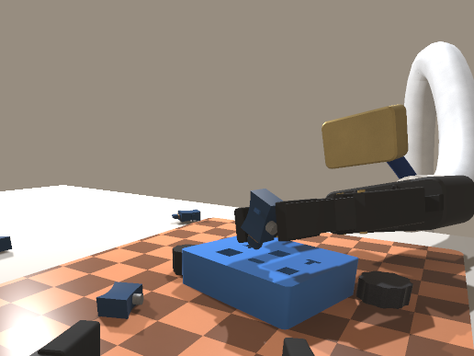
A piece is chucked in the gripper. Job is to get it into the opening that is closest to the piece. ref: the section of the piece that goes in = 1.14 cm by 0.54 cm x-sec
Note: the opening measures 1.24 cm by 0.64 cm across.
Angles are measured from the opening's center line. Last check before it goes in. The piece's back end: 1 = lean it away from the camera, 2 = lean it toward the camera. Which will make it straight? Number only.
1

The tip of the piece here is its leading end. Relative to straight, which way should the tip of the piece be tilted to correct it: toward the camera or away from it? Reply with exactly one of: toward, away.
toward

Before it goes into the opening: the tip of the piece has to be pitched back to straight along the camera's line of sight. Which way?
Toward the lens

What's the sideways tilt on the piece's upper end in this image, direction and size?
Right, 12°

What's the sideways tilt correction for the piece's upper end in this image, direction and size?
Left, 12°

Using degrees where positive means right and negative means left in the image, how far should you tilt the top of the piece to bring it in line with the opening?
-12°

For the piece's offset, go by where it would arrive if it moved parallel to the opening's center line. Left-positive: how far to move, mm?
-2 mm

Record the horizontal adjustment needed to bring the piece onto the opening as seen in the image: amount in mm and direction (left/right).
2 mm right
